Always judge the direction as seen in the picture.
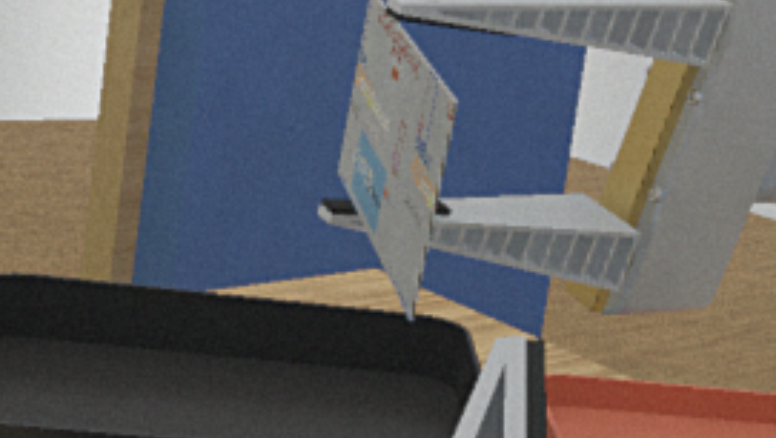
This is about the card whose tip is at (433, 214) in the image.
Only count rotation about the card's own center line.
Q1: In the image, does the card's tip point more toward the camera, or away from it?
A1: Toward

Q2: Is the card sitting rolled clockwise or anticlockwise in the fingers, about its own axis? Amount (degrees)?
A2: 8 degrees anticlockwise
